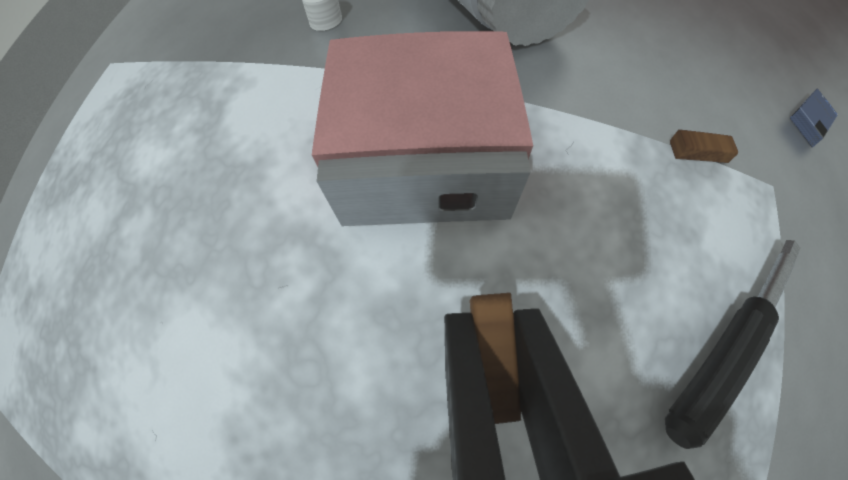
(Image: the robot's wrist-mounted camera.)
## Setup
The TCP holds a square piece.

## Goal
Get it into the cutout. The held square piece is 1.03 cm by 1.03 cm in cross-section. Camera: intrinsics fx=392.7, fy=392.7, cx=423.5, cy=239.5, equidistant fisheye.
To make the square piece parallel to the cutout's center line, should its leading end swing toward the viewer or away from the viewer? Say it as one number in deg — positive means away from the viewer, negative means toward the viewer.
4
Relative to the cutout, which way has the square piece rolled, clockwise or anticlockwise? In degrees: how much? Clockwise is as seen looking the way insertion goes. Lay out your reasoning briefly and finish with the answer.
Across its leading end, its midline runs from [470, 298] to [508, 295]
Matched to the cutout, that would run from [470, 298] to [508, 295]
So it's rolled about 0°
So: 0°
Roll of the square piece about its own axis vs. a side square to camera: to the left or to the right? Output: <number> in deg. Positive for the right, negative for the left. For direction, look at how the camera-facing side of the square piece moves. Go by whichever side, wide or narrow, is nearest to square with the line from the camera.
9
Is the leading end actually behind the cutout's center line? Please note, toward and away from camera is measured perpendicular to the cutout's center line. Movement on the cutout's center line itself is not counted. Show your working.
Leading end at [489, 296], cutout at [457, 202]
Gap along the axis ≈ 30.5 mm
Pushed straight in, it lands at [480, 195]
Its miss has a component of 5.1 px toward the viewer
Scale that way ≈ 1.49 px/mm
Offset = 5.1 / 1.49 = 3.4 mm
So: no
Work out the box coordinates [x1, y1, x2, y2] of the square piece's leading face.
[469, 292, 512, 301]
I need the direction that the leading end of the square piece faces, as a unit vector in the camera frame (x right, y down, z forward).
[-0.06, -0.95, 0.30]
